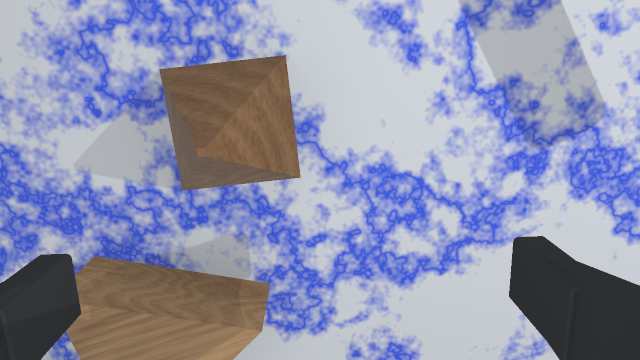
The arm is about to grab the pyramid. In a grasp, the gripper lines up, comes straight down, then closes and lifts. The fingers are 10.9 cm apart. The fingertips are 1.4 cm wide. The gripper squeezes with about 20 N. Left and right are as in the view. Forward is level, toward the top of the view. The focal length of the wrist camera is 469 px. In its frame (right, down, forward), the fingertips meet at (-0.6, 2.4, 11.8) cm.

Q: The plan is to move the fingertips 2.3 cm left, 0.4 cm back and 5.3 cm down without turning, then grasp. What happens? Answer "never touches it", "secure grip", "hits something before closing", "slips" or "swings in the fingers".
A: never touches it
